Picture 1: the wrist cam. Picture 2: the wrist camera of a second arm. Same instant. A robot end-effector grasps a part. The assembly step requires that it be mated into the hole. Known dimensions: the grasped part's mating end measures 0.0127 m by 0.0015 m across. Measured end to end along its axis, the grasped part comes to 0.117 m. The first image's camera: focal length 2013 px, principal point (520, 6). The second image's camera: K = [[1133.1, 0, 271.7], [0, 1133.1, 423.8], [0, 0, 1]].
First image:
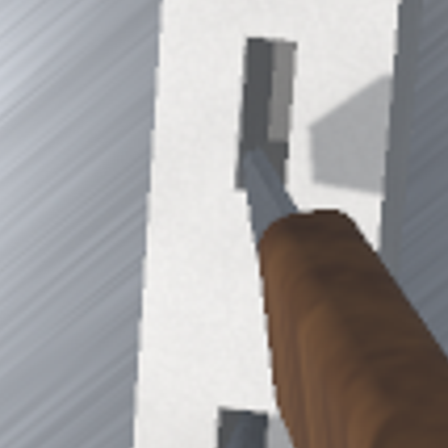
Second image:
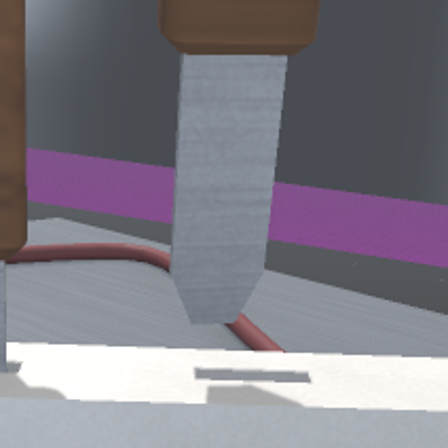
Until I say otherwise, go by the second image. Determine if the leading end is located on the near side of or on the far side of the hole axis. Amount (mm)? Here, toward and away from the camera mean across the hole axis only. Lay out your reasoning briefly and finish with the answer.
The second image: leading end at (212, 322), hole at (253, 374)
The first image: leading end at (250, 190), hole at (265, 116)
Let g be the gap along the axis, d the offset away from the second image's camera, and s the offset to the right in the second image
s ≈ -6.1 mm
In the second image it looks 6.9 mm out along the axis: 0.95 g + 0.31 d + 0.01 s = 6.9
In the first image it looks 2.9 mm across the axis (right is positive): -0.91 d - 0.42 s = 2.9
Solving: g = 7.4 mm, d = -0.4 mm
Answer: Near side, 0.4 mm
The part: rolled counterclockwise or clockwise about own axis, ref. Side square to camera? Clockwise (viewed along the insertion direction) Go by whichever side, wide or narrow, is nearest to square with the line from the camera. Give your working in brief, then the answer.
Across its leading end, its midline runs from (191, 323) to (233, 321)
Square to the camera, that would run from (190, 320) to (234, 324)
So it's rolled about 15° counterclockwise
Answer: Counterclockwise
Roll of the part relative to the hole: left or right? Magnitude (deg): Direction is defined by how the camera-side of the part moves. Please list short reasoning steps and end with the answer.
Across its leading end, its midline runs from (191, 323) to (233, 321)
Matched to the hole, that would run from (190, 321) to (234, 323)
So it's rolled about 11° right
Answer: Right, 11°
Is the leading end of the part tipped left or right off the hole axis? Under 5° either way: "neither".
neither
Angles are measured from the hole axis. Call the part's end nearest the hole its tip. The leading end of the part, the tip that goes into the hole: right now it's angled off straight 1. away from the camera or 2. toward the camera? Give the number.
1
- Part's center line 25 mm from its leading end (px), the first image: (288, 263)
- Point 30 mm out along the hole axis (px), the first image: (216, 188)
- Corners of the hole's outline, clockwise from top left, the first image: (246, 37), (296, 42), (284, 194), (235, 189)
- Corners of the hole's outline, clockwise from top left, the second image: (194, 367), (308, 371), (312, 382), (196, 378)
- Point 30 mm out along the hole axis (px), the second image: (266, 160)
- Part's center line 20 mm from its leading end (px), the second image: (223, 190)
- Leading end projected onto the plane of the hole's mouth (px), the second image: (210, 373)
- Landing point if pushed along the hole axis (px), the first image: (261, 173)
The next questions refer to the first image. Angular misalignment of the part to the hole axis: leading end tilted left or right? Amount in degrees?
Left, 17°
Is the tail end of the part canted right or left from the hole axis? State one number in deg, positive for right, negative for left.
17
